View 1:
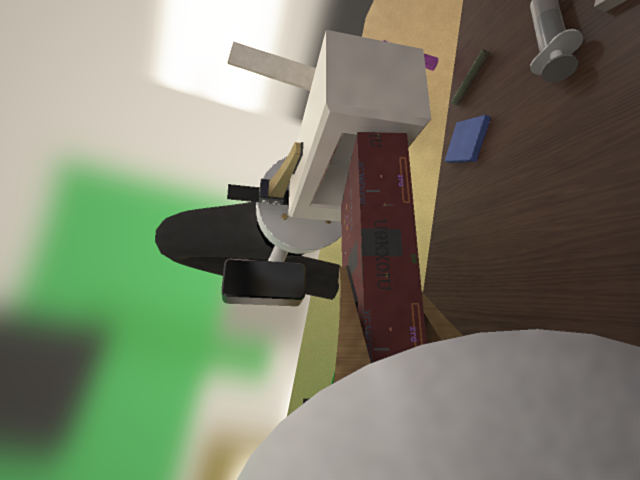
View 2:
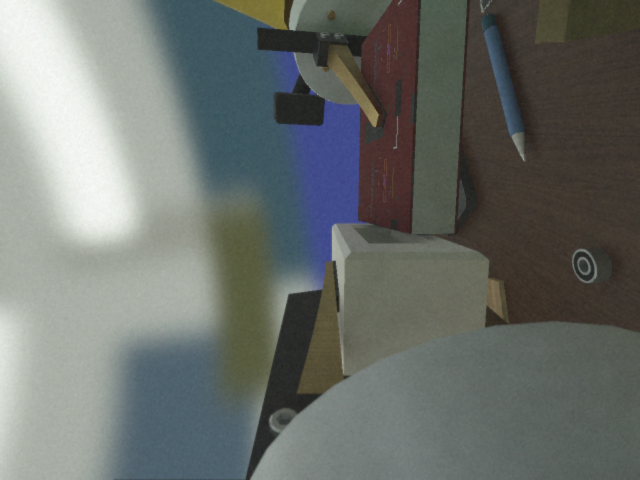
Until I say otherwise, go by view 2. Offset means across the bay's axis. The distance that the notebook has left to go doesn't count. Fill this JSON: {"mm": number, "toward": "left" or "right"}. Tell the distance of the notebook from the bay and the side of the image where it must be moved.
{"mm": 5.9, "toward": "left"}
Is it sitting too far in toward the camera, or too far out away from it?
Too far out away from it
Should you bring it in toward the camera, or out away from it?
In toward the camera
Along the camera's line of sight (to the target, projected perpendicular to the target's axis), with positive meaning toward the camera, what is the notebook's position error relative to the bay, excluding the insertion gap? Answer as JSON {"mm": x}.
{"mm": -10.1}
